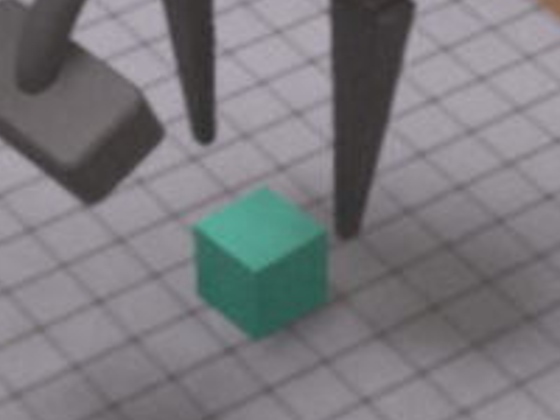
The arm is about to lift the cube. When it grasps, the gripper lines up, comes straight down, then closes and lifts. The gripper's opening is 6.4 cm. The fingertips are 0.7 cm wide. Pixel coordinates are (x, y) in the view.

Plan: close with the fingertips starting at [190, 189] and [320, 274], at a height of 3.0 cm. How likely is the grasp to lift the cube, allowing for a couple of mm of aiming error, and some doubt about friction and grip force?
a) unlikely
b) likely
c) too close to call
c
